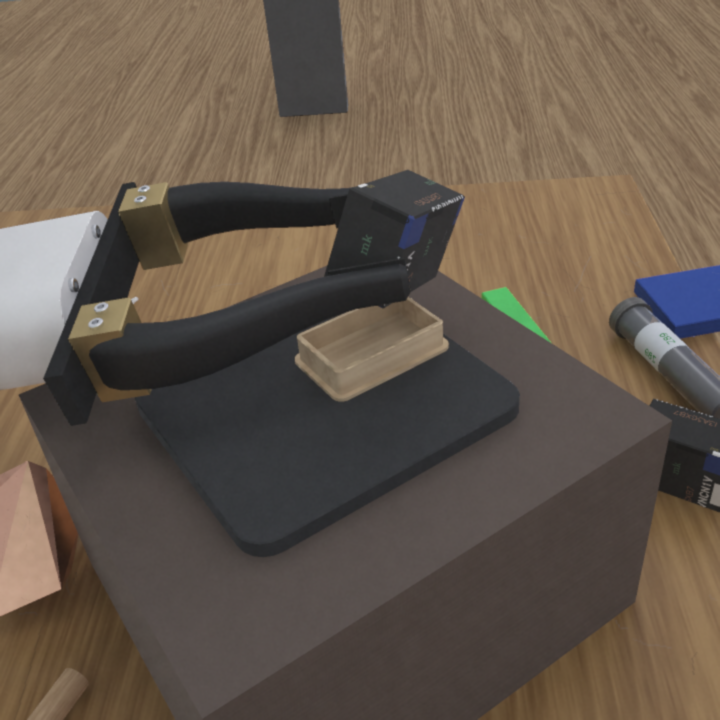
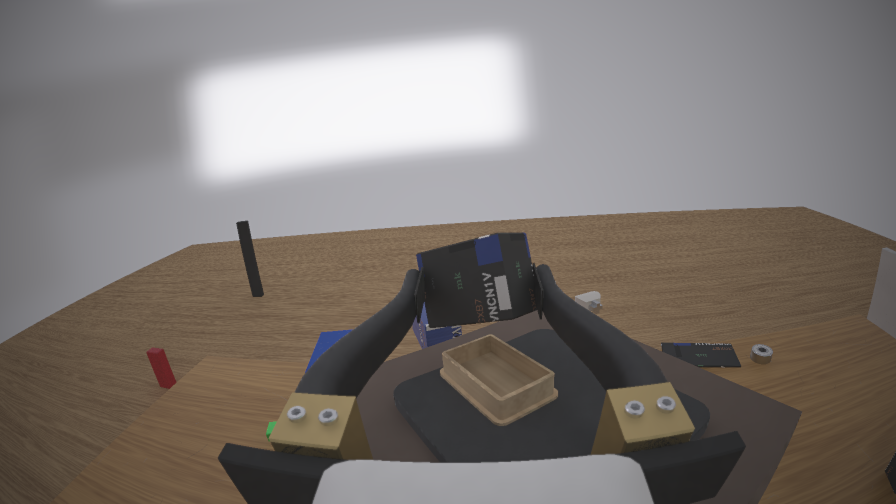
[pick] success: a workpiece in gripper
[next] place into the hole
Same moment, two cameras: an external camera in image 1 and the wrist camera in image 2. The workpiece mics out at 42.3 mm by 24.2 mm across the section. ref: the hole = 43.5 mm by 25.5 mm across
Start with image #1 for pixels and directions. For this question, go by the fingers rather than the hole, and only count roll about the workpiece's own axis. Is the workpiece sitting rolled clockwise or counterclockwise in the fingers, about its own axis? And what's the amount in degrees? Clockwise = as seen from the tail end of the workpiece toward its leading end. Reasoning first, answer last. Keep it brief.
Across its leading end, its midline runs from (355, 264) to (409, 292)
Square in the fingers, that would run from (350, 271) to (412, 285)
So it's rolled about 34° clockwise
=> clockwise, 34°
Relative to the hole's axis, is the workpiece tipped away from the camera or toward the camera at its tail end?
away
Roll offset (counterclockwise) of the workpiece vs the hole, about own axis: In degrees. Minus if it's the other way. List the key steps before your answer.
Across its leading end, its midline runs from (355, 264) to (409, 292)
Matched to the hole, that would run from (364, 262) to (400, 294)
So it's rolled about 25° counterclockwise
=> 25
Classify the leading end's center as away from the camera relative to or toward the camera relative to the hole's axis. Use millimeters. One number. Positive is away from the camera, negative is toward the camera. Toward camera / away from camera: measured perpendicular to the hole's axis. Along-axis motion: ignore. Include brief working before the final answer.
Image #1: leading end at (381, 278), hole at (369, 328)
Image #2: leading end at (484, 319), hole at (495, 362)
Let g be the gap along the axis, d the offset away from image #1's camera, and s the offset to the right in image #1
s ≈ 5.8 mm
In image #1 it looks 17.2 mm out along the axis: 0.81 g + 0.58 d - 0.01 s = 17.2
In image #2 it looks -3.8 mm across the axis (right is positive): -1.0 d - 0.03 s = -3.8
Solving: g = 18.7 mm, d = 3.6 mm
=> 3.6
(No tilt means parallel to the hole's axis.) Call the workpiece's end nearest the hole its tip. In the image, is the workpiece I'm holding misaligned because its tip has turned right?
No
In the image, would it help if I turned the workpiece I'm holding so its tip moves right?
Yes
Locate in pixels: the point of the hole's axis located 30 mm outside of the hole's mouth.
(363, 257)
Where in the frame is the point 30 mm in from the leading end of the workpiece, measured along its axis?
(407, 200)
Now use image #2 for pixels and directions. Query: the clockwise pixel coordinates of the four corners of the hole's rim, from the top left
(445, 352), (490, 335), (550, 372), (501, 397)
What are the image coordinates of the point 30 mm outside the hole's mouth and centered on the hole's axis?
(492, 300)
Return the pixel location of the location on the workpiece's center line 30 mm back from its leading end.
(471, 250)
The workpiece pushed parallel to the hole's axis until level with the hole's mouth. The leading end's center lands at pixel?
(486, 356)
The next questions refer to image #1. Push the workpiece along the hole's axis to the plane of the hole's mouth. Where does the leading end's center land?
(384, 321)
